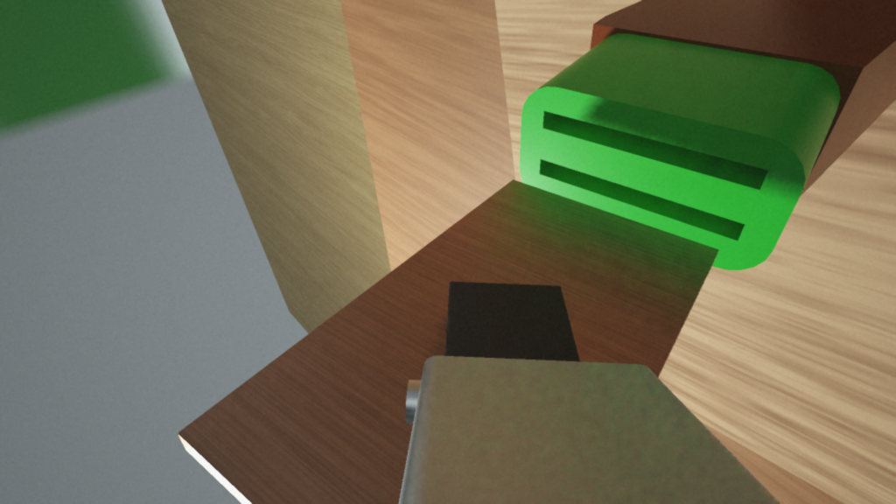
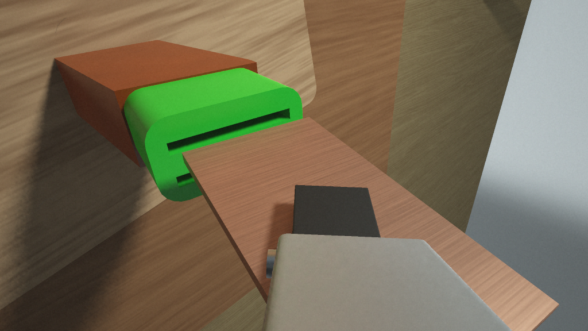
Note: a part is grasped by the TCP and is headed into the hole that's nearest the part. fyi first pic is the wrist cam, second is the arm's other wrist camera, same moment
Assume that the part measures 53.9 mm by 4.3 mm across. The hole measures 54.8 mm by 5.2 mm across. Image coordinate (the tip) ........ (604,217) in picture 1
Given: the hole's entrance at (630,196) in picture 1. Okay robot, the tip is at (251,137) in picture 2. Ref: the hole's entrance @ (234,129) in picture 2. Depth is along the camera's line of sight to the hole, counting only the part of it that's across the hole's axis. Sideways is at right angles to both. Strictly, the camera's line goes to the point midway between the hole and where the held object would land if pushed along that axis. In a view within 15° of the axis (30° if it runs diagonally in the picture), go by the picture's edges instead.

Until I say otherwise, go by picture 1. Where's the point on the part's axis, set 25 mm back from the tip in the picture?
(562,266)
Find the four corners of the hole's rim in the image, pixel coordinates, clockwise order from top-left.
(540,158), (745,224), (737,241), (539,174)
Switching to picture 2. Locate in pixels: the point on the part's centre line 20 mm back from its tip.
(276,163)
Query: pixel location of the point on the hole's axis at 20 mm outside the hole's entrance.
(257,147)
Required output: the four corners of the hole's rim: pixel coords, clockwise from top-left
(166,143), (289,108), (290,118), (169,155)
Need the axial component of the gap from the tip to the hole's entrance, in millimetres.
11.8
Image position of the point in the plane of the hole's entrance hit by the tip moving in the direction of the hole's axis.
(238,127)
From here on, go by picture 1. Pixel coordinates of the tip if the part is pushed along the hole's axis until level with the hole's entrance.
(623,195)
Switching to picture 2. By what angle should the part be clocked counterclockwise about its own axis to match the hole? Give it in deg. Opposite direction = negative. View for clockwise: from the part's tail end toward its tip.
1
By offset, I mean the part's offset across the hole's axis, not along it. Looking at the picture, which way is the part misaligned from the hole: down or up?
Up
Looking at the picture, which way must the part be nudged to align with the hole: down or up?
Down
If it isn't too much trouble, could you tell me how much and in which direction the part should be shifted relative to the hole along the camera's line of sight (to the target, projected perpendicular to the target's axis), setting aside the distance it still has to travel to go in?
1.0 mm toward the camera
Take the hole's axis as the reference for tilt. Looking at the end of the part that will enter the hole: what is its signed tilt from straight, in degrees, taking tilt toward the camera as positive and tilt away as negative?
4°
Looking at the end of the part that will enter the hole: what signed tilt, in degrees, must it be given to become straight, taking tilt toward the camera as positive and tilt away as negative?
-4°
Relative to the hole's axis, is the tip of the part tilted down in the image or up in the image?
Up
